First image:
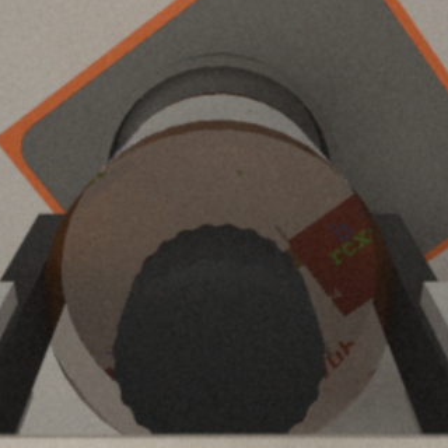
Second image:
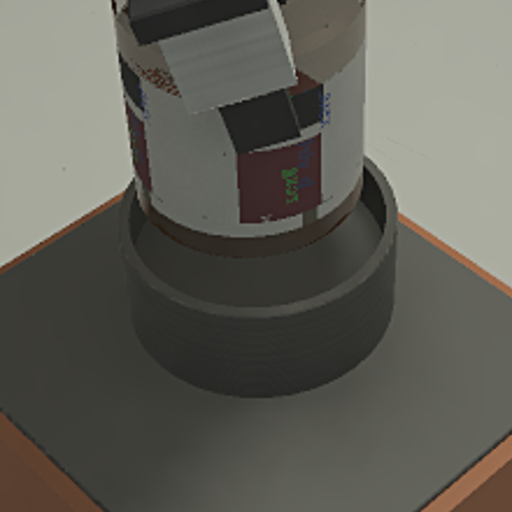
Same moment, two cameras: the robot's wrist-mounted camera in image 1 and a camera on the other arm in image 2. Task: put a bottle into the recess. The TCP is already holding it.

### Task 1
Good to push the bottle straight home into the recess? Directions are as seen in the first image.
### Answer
Yes. It's lined up and straight, so guide it straight in.
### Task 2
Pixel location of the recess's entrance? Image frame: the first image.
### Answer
(219, 178)
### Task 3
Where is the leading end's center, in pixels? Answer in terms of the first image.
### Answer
(218, 193)
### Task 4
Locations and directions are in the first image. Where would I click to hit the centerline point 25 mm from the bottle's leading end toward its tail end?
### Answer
(218, 229)
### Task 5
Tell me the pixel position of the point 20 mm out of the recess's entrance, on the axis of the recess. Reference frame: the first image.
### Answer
(219, 201)
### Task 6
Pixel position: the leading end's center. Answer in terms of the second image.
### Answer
(249, 183)
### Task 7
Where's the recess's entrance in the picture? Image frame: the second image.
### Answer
(257, 212)
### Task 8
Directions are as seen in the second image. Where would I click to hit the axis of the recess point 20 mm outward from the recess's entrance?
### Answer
(254, 149)
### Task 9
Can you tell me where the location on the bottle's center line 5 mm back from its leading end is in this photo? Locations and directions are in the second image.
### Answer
(249, 167)
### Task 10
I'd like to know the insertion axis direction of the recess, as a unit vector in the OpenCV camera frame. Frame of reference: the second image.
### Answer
[0.03, 0.68, 0.73]
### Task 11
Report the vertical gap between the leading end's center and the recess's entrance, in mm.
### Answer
9.5 mm
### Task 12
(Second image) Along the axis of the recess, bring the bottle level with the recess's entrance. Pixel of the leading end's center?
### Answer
(251, 213)
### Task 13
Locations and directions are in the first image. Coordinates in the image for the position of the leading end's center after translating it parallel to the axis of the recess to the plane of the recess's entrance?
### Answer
(218, 183)
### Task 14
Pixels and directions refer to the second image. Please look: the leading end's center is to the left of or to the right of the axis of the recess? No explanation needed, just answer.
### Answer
Left
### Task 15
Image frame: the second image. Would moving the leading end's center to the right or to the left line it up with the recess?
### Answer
Right
